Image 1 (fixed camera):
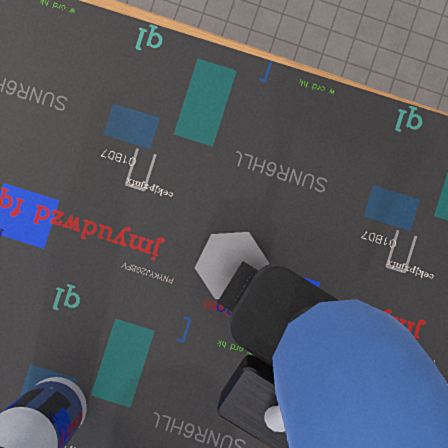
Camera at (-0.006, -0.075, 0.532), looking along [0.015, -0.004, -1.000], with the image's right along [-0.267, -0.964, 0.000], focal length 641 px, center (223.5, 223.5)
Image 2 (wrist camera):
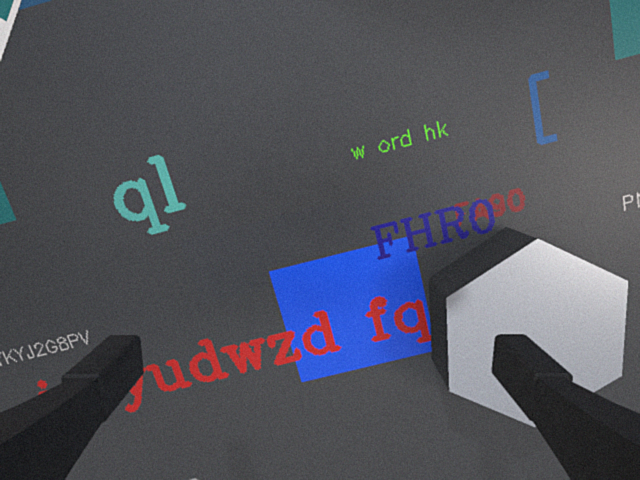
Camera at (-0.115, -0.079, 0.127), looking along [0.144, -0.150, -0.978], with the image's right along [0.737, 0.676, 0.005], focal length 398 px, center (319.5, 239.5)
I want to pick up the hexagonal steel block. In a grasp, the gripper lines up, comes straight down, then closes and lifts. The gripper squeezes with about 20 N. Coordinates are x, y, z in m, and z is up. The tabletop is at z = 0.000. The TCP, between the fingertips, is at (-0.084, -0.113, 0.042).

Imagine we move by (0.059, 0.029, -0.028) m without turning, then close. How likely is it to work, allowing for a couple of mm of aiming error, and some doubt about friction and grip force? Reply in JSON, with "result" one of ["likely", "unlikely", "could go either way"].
{"result": "likely"}

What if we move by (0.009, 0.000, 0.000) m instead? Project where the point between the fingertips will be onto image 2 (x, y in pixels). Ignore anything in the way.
(346, 378)

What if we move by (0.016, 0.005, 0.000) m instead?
(380, 380)
